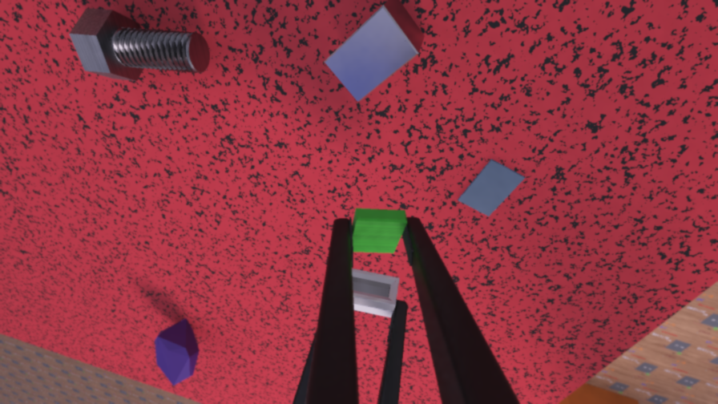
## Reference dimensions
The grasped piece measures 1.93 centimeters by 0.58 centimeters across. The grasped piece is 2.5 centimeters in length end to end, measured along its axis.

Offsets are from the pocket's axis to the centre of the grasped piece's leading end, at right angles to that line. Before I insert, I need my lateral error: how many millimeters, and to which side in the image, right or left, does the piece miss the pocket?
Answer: 2.5 mm, left
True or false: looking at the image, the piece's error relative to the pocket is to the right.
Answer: False
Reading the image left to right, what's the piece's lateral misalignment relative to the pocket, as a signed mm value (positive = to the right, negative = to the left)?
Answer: -2.5 mm
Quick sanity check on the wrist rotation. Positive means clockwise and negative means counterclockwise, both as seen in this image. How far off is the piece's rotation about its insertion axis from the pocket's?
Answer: -14°
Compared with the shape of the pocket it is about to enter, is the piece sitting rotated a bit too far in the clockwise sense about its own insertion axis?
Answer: No
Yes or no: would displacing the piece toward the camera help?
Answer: Yes
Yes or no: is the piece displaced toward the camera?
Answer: No
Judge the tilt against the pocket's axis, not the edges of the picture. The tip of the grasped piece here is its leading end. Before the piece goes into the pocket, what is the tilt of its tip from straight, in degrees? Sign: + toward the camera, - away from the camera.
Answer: +5°
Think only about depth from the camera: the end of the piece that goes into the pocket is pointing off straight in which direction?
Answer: Toward the camera
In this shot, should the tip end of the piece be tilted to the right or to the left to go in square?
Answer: It should be tilted to the right.
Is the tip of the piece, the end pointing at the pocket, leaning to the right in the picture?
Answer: No
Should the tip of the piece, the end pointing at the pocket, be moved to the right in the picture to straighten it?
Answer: Yes
